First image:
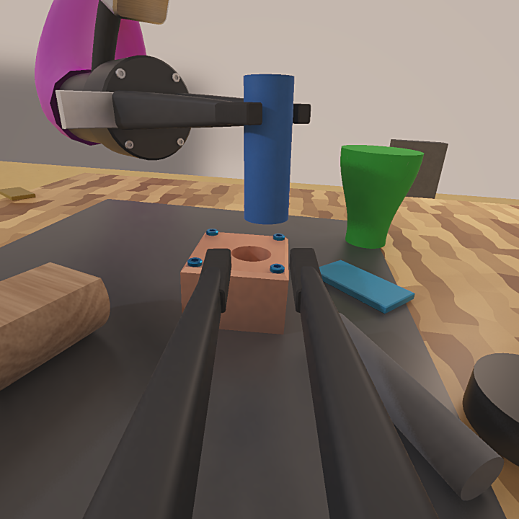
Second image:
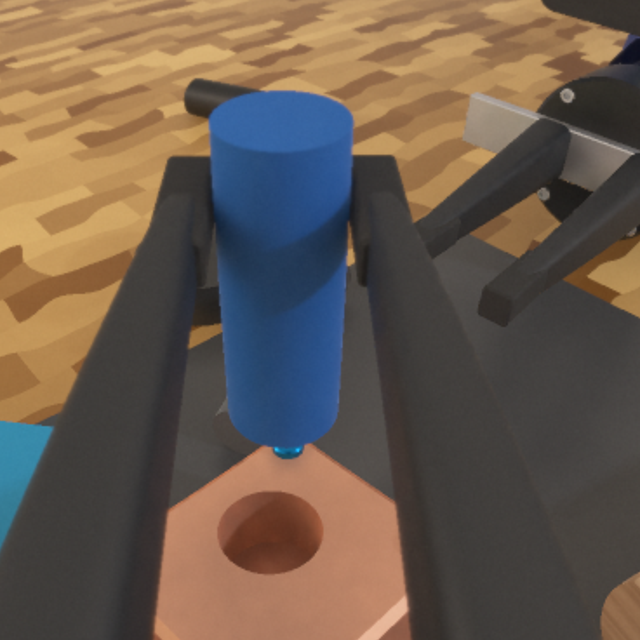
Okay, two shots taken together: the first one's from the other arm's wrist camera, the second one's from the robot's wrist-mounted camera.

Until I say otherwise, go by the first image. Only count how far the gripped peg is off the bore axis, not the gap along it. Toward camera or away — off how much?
11 mm toward the camera.

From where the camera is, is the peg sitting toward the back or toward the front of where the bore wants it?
front

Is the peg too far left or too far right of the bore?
right

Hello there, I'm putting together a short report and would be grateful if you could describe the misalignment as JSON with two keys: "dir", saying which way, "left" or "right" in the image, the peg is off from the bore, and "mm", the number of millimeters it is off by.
{"dir": "right", "mm": 6}

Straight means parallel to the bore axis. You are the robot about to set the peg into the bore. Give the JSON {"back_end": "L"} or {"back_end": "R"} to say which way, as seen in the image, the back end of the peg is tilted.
{"back_end": "L"}
